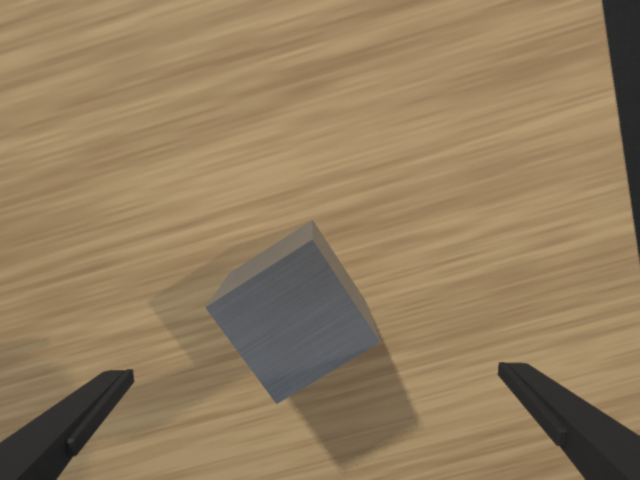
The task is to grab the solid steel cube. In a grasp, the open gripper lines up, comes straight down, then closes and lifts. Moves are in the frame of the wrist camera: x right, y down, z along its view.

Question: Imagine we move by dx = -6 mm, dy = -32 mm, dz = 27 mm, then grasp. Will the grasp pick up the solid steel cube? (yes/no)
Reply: no
